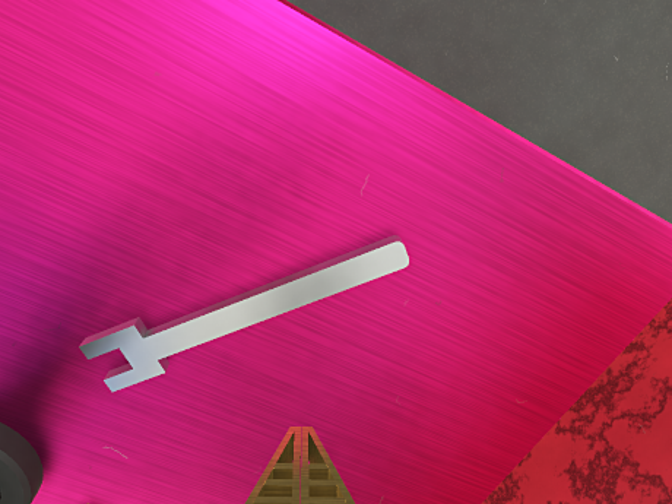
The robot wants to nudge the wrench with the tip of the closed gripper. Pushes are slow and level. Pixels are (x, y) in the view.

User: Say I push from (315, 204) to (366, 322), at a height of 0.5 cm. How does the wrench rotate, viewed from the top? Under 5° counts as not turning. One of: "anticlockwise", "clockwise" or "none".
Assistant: clockwise
